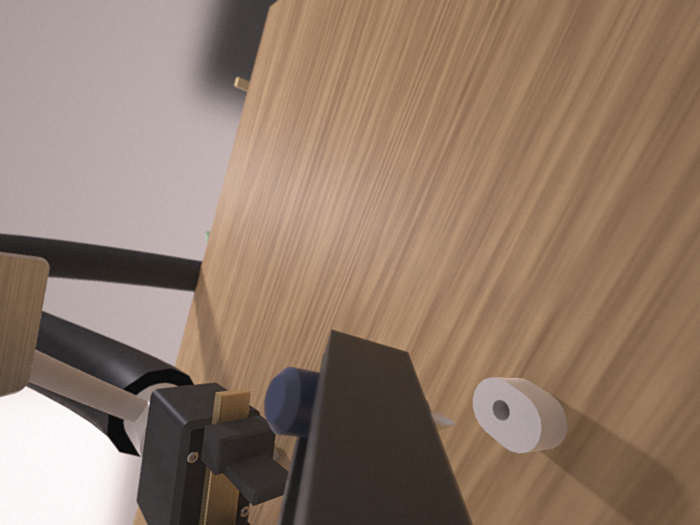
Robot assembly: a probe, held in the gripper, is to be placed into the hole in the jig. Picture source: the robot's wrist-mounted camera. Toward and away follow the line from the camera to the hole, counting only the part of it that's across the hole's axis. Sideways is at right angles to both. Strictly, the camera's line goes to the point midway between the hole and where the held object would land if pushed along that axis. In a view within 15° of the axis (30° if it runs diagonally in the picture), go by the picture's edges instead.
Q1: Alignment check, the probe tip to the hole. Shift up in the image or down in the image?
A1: up
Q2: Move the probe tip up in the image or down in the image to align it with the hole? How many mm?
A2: up, 2.7 mm
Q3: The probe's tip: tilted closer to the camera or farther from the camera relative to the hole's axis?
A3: farther
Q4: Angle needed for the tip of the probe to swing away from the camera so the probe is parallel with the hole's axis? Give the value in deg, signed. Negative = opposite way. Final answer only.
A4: -5
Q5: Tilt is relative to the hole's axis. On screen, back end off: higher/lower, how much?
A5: Higher, 7°
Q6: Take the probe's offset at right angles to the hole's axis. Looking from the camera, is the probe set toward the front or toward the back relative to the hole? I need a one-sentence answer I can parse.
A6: It is set toward the back.
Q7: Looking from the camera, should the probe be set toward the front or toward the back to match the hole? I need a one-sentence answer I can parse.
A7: It should be set toward the front.
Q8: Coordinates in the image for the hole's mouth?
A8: (500, 410)
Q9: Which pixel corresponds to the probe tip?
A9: (454, 423)
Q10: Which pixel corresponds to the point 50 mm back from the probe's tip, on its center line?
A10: (286, 399)
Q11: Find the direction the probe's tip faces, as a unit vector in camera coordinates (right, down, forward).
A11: [0.79, 0.32, 0.52]
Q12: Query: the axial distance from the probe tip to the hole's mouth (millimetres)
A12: 17.4 mm
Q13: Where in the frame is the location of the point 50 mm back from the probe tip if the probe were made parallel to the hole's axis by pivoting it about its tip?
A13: (273, 437)
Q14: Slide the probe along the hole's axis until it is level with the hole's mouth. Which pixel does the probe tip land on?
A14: (496, 420)
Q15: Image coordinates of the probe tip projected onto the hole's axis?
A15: (458, 412)
